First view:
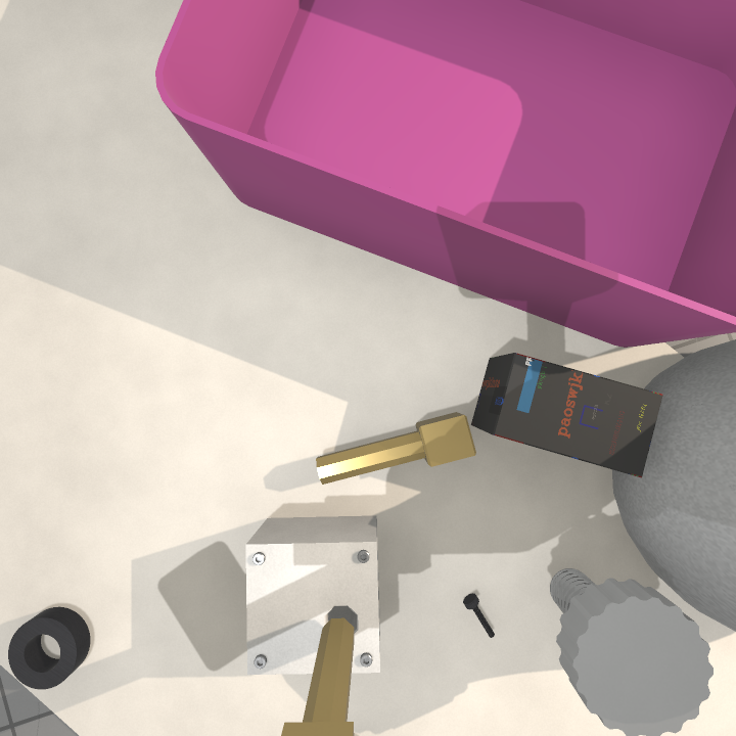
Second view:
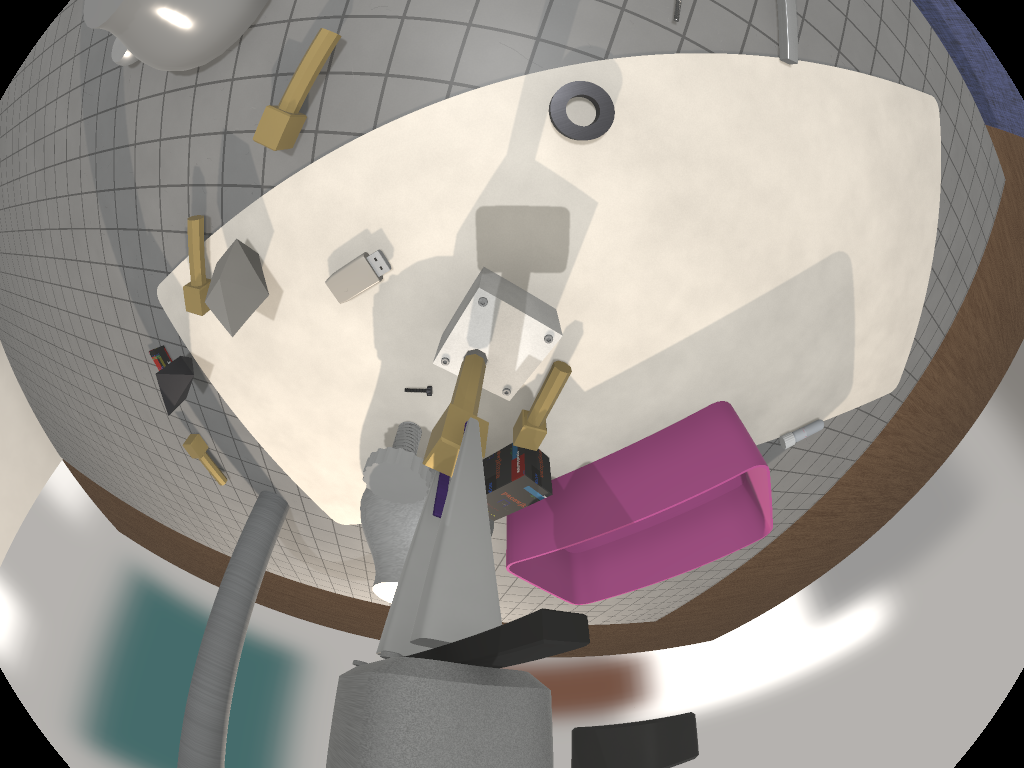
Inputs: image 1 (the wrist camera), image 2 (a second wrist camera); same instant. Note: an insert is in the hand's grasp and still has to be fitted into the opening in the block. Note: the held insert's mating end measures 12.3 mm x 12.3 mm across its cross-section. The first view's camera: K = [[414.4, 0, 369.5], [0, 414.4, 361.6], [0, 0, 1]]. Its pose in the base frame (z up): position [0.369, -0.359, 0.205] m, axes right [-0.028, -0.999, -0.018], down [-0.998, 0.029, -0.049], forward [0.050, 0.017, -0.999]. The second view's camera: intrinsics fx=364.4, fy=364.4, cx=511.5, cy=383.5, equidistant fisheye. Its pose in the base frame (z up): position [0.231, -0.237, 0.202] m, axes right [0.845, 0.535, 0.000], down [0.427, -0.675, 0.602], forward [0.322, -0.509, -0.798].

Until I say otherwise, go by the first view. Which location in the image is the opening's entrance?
(341, 622)
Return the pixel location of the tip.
(338, 634)
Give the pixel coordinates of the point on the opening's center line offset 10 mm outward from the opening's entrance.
(338, 638)
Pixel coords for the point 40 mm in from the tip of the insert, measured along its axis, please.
(324, 723)
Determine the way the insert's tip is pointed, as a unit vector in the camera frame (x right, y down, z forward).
[0.02, 0.00, 1.00]
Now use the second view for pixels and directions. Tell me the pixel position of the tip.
(473, 364)
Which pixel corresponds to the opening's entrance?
(475, 359)
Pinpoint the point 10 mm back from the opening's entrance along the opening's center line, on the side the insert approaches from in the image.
(474, 369)
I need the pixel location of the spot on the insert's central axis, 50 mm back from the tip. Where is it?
(459, 426)
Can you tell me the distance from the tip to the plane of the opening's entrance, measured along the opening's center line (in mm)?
6.0 mm
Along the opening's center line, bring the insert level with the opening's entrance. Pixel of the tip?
(474, 358)
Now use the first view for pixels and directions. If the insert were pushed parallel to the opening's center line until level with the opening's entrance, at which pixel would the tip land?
(339, 625)
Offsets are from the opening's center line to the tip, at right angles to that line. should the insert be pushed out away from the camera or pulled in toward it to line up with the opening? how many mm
pulled in toward the camera, 0.9 mm
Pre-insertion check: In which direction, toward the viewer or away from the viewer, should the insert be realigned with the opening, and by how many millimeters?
Toward the viewer, 0.9 mm
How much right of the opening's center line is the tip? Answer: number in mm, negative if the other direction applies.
-0.4
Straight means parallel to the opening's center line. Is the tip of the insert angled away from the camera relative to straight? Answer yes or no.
no
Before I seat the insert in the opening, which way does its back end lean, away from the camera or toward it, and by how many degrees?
Away from the camera, by 2.7 degrees.
